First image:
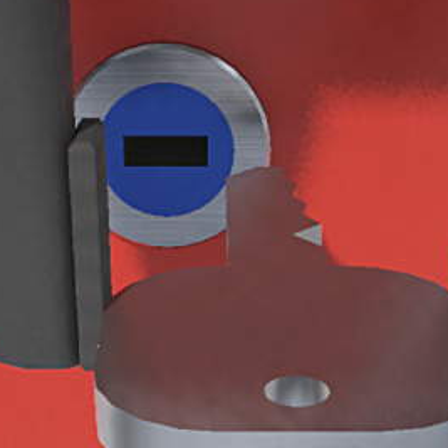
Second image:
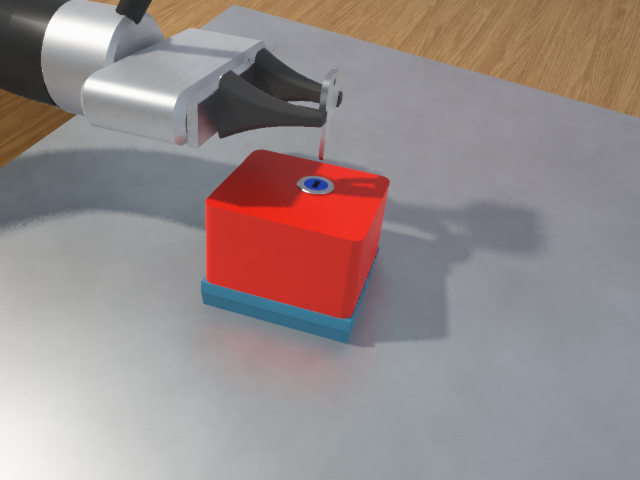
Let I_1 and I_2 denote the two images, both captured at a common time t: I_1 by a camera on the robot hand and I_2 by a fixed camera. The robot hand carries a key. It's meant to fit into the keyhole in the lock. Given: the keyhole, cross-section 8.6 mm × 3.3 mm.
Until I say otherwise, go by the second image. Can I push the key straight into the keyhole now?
Not yet. Shift the key 1.9 mm left and 9.9 mm closer to the camera. Then push it straight in.
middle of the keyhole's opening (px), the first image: (165,151)
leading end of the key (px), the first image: (268,180)
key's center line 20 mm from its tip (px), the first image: (277,260)
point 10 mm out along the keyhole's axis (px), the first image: (161,182)
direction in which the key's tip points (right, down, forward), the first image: [-0.01, -0.46, 0.89]
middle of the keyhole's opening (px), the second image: (316,184)
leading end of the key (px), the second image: (322,159)
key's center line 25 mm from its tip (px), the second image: (327,118)
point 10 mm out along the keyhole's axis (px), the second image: (317,168)
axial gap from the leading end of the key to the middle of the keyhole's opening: 11.3 mm
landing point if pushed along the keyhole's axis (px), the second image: (320,176)
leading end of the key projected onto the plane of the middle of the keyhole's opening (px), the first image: (264,145)
